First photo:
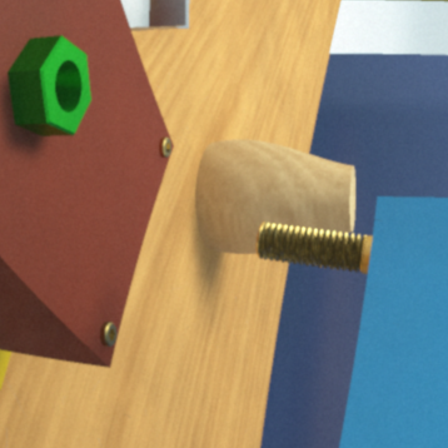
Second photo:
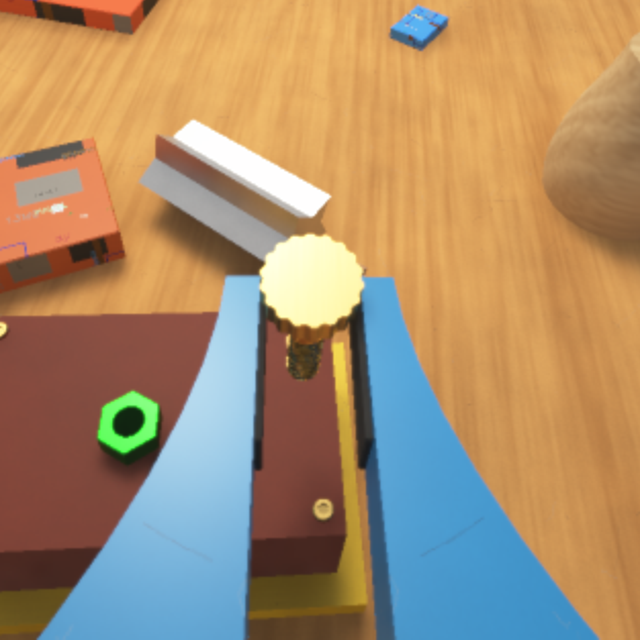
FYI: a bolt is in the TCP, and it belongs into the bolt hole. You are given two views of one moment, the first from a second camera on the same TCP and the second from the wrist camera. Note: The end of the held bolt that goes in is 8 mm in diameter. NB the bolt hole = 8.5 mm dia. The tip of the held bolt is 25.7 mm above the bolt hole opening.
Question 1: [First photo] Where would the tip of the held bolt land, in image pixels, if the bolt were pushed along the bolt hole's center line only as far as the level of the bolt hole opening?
(149, 235)
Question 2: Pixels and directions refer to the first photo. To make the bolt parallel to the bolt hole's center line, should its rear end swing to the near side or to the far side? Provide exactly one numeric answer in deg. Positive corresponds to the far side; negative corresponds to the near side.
+5.0
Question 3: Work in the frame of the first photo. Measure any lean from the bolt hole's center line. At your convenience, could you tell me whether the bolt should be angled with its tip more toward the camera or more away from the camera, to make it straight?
Toward
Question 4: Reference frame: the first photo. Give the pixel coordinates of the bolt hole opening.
(68, 86)
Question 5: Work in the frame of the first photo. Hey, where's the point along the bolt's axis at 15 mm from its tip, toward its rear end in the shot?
(332, 250)
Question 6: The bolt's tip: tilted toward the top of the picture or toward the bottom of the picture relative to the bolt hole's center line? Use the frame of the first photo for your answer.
up
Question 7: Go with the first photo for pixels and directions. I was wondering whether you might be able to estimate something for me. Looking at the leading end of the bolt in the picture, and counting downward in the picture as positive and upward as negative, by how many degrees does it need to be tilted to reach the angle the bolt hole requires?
+5.6°
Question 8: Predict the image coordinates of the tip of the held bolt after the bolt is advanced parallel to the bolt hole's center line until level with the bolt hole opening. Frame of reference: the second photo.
(299, 413)
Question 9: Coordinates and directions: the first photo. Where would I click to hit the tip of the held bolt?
(261, 240)
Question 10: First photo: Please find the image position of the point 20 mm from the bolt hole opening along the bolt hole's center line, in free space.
(177, 82)
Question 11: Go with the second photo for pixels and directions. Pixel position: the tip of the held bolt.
(303, 365)
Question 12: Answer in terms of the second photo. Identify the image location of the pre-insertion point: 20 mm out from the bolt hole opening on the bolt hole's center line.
(116, 384)
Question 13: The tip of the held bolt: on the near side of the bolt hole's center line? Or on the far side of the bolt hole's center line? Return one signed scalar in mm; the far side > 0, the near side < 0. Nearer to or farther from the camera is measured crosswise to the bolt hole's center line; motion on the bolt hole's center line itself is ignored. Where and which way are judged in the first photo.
+34.2
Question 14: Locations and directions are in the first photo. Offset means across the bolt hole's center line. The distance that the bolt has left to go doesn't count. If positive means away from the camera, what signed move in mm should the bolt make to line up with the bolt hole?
-34.2 mm
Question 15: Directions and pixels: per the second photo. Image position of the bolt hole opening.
(128, 421)
